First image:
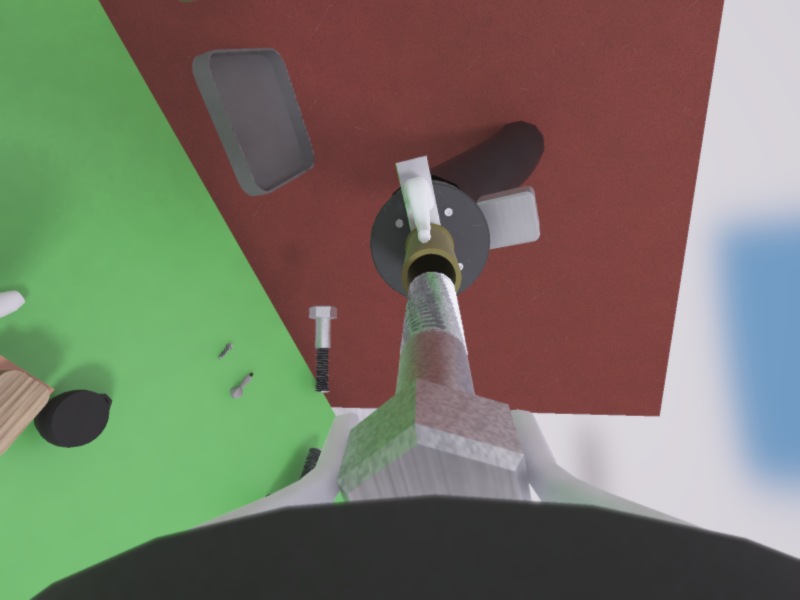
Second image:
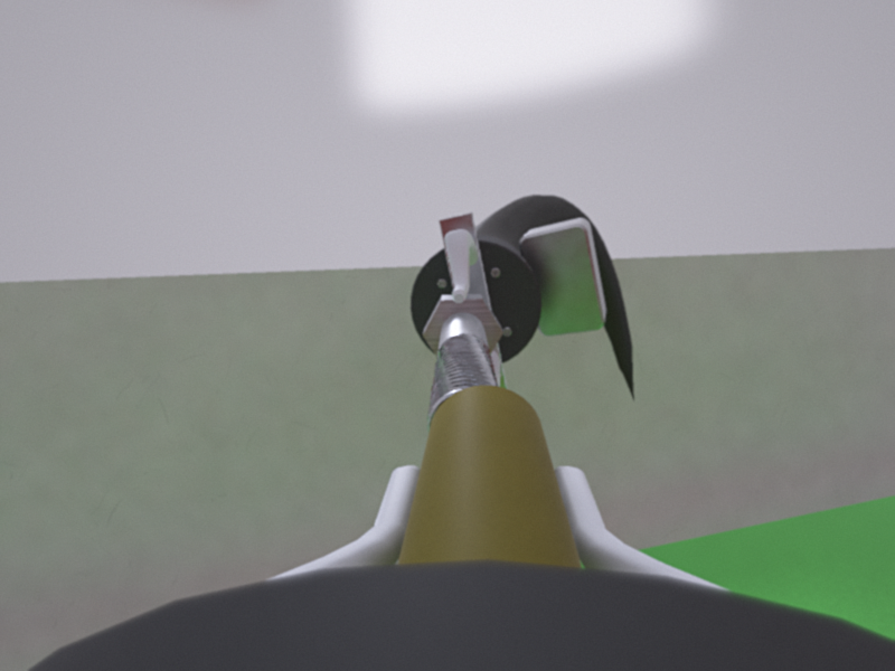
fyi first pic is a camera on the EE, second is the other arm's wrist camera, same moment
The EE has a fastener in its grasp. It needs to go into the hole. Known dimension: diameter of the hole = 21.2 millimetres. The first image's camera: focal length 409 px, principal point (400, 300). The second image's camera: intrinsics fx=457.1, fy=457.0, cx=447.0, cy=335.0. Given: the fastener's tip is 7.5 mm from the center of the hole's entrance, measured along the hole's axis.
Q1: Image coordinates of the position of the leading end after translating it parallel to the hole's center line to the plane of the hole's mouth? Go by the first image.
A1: (431, 288)
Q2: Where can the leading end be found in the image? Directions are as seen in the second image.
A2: (466, 427)
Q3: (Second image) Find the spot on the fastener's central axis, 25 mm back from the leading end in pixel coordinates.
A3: (465, 390)
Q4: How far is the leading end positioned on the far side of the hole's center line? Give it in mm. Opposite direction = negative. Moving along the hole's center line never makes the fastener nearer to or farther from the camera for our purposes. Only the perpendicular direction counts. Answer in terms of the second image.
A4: 1
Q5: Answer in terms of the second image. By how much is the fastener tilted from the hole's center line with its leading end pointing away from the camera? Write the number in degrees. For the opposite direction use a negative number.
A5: -1
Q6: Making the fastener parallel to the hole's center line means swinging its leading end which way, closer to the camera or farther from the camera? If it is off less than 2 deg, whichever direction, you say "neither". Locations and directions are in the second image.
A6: neither
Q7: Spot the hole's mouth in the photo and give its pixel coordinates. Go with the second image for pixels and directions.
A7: (485, 438)
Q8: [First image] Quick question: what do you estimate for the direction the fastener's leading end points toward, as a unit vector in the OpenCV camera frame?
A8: [0.06, -0.35, 0.93]
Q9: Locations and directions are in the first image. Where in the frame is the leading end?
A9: (431, 293)
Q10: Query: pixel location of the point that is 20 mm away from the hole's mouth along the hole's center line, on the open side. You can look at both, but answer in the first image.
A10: (432, 291)
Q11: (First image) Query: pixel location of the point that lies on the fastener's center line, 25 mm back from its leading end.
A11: (432, 317)
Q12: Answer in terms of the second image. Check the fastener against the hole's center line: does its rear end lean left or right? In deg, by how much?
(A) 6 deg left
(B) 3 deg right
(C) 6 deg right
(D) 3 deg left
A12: D
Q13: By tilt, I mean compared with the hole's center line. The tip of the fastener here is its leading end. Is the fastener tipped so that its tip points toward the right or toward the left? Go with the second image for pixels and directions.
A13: Its tip points toward the right.
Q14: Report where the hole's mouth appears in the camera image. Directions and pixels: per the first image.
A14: (431, 277)
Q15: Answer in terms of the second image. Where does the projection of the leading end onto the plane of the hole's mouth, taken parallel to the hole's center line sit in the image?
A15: (465, 442)
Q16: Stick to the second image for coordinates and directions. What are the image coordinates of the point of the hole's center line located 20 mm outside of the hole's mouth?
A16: (485, 402)
